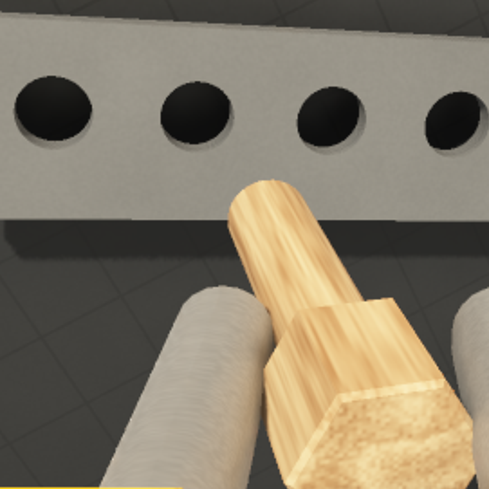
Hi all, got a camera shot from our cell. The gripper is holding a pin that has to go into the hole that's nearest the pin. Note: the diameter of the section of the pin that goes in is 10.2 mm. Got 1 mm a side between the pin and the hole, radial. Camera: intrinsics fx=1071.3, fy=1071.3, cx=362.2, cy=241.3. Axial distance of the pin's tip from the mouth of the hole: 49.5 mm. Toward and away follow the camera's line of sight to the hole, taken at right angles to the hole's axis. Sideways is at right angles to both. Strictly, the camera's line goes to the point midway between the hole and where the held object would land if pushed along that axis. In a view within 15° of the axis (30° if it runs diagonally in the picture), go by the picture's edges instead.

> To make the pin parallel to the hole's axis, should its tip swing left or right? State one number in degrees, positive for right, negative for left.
0
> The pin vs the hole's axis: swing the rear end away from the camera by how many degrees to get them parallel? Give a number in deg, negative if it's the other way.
-2
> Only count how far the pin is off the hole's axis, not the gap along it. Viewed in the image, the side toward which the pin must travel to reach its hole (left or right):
Left
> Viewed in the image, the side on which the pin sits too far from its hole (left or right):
Right
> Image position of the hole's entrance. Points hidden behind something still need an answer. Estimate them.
[197, 117]
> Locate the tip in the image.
[268, 217]
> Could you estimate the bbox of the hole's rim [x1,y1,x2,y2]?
[160, 81, 234, 152]
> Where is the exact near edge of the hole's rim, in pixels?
[182, 84]
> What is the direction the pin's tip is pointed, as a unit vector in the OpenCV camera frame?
[-0.26, -0.40, 0.88]
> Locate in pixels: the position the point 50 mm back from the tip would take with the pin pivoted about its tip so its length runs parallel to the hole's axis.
[369, 427]
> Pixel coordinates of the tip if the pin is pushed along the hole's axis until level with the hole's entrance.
[217, 112]
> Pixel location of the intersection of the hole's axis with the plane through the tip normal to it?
[241, 224]
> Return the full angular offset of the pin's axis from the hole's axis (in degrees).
2°
